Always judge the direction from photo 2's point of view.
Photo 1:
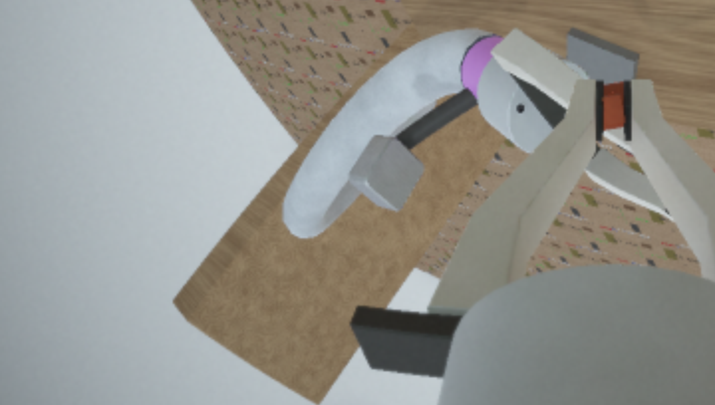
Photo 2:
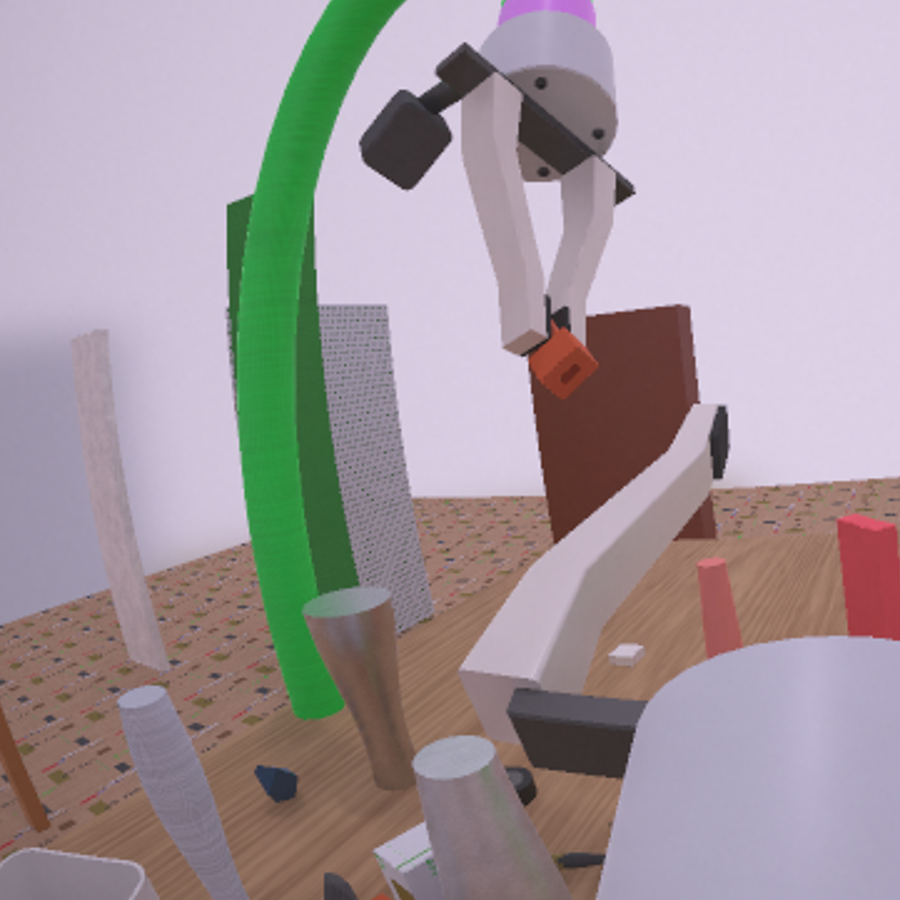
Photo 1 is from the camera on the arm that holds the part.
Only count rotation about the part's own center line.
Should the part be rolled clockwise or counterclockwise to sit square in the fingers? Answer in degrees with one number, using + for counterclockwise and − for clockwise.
10
